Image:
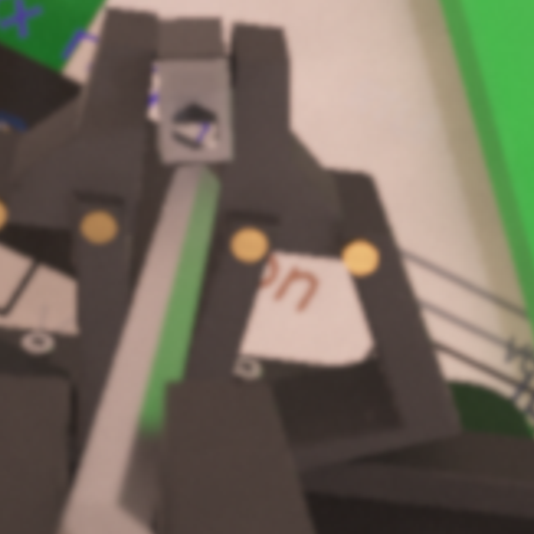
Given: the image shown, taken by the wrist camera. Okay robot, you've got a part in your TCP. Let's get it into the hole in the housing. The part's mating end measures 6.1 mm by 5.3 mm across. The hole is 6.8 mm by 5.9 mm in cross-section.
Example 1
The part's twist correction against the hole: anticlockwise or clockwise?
The twist correction is anticlockwise.
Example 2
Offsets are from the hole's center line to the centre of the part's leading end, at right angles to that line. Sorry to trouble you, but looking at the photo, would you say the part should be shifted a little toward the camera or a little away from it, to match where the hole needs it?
toward
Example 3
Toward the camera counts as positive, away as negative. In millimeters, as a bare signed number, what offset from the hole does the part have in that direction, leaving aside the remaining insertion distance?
-2.7
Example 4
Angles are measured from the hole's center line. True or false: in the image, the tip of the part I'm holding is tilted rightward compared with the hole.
True
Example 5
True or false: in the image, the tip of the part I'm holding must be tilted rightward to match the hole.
False
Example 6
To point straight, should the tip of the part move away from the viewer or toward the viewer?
toward
